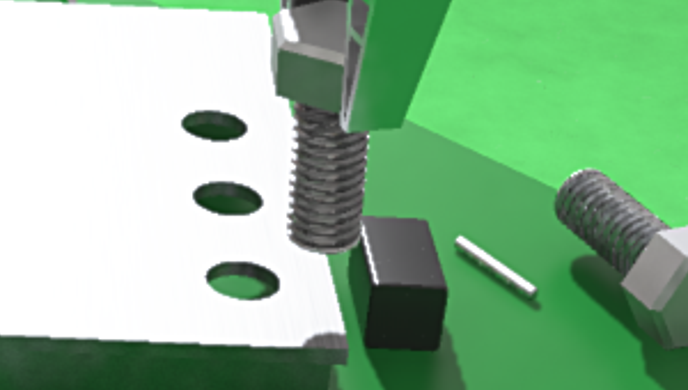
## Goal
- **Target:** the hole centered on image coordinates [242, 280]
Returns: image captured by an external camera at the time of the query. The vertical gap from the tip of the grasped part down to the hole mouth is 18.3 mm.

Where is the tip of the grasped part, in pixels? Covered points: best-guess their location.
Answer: x=323, y=236
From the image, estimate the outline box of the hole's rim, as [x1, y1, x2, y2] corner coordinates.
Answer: [204, 260, 281, 301]
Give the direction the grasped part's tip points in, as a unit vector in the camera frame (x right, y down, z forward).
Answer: [0.01, 0.90, 0.43]
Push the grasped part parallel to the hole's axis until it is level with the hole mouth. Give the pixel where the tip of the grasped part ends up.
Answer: x=315, y=295
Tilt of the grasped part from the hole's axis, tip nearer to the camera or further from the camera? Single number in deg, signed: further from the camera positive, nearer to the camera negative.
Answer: 1
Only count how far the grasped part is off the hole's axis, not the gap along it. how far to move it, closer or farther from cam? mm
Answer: farther, 3 mm
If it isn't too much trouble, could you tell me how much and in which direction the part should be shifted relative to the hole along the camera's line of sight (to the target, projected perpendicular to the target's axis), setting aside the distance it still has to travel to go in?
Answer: 3 mm away from the camera
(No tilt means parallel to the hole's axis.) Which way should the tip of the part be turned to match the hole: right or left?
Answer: Left
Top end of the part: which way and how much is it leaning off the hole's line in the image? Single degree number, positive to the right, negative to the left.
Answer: -3°
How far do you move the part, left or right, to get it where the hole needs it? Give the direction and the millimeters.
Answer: 19 mm left
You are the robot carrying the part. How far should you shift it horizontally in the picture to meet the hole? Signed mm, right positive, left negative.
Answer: -19 mm
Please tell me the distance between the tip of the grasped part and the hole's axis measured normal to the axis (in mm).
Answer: 20 mm
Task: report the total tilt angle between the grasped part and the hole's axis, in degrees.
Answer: 3°
